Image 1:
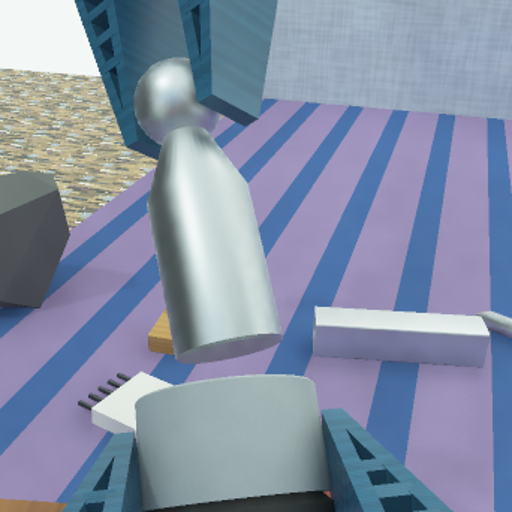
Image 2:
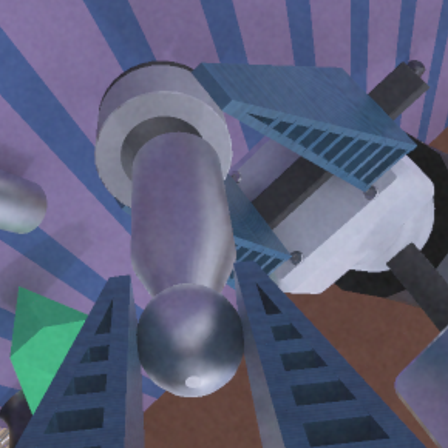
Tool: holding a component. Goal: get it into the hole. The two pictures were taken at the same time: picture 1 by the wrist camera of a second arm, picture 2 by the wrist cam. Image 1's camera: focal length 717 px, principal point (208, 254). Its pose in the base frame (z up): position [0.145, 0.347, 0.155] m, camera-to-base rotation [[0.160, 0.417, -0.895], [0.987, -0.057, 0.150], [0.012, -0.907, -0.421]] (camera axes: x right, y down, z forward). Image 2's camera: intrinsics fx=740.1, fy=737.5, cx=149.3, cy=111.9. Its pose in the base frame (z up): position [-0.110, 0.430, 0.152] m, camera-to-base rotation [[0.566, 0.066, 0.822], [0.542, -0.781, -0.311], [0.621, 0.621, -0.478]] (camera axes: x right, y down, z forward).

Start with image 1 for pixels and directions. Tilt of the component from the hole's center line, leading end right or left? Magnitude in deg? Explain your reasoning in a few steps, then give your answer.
Leading end at (230, 351)
50 mm back along its center line: (180, 112)
If it were straight, that would be at (202, 117)
The difference has a component of 21.0 px left
At about 4.83 px/mm, that's 21.0 / 4.83 = 4.3 mm
Its back end leans asin(4.3 / 50) = 5° that way, so its leading end points right
Answer: 5 degrees right
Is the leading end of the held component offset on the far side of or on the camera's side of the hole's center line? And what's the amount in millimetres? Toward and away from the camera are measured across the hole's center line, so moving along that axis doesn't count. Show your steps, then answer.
Image 1: leading end at (230, 351), hole at (224, 393)
Image 2: leading end at (176, 169), hole at (163, 155)
Let g be the gap along the axis, d the offset away from image 1's camera, and s the offset to the right in image 1
s ≈ 1.9 mm
In image 1 it looks 7.6 mm out along the axis: 0.99 g - 0.16 d = 7.6
In image 2 it looks 2.7 mm across the axis (right is positive): -0.67 d + 0.74 s = 2.7
Solving: g = 7.4 mm, d = -1.9 mm
Answer: 1.9 mm to the camera's side
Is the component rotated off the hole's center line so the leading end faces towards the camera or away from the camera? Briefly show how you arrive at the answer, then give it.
Leading end at (230, 351)
50 mm back along its center line: (180, 112)
If it were straight, that would be at (202, 117)
The difference has a component of 8.3 px towards the camera
At about 2.59 px/mm, that's 8.3 / 2.59 = 3.2 mm
Its back end leans asin(3.2 / 50) = 4° that way, so its leading end points away from the camera
Answer: Away
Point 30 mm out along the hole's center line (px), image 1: (207, 242)
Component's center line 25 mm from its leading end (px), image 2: (181, 237)
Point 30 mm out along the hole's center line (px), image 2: (169, 220)
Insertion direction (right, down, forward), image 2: [-0.02, -0.38, 0.92]
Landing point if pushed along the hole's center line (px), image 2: (174, 154)
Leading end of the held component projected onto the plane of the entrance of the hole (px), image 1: (235, 391)
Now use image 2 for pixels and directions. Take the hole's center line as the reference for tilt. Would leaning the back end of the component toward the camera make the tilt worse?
No
